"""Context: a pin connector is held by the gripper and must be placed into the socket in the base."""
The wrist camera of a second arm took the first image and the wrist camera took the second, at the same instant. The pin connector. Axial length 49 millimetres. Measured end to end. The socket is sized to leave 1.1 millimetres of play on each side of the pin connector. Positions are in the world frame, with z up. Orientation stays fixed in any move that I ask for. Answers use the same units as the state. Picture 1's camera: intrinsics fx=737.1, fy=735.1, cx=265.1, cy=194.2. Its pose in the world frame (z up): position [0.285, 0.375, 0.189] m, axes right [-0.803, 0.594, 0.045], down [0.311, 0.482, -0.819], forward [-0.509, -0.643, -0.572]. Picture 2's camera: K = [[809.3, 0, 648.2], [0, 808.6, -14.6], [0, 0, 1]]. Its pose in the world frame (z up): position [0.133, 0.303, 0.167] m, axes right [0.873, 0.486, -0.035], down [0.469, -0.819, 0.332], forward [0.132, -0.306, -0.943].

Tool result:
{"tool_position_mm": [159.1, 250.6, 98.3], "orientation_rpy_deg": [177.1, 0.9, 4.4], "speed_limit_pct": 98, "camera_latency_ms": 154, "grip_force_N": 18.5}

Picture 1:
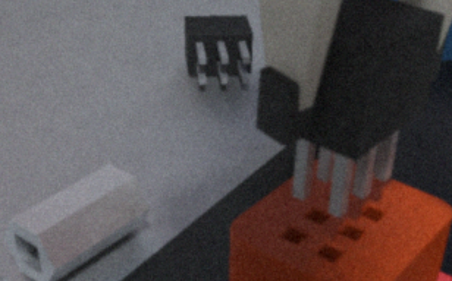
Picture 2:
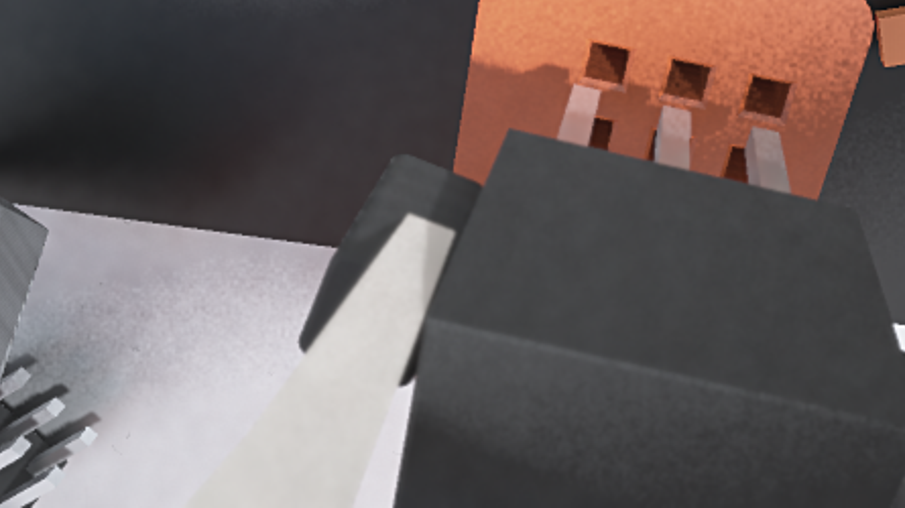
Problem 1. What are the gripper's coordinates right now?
[159.1, 250.6, 98.3]

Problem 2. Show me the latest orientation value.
[177.1, 0.9, 4.4]
